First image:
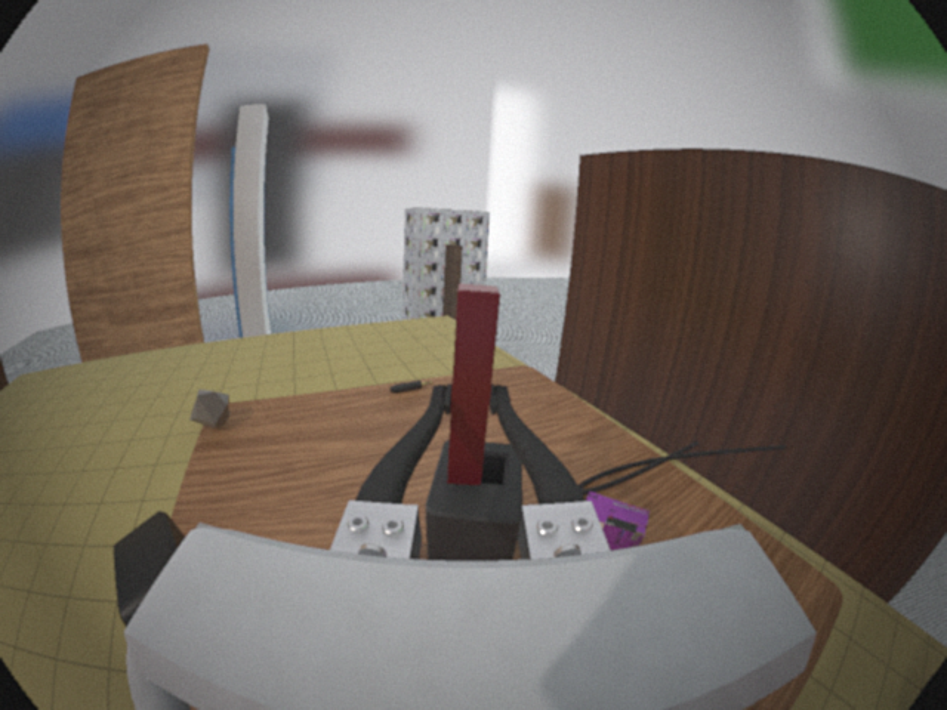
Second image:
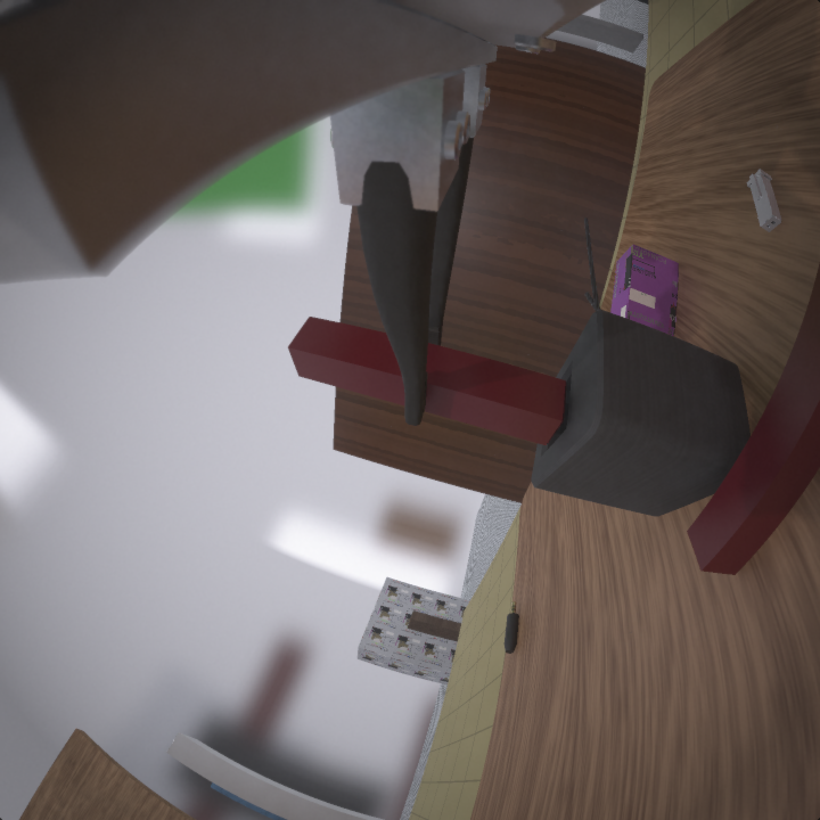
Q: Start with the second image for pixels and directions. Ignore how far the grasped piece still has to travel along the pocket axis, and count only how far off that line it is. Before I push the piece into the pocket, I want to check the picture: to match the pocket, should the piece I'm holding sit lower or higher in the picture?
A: higher

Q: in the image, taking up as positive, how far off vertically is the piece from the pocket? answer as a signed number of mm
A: -1.1 mm

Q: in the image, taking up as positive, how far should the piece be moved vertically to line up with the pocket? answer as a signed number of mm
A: +1.1 mm

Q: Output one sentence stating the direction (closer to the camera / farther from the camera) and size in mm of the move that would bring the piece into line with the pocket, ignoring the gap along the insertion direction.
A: Move it 15.1 mm farther from the camera.
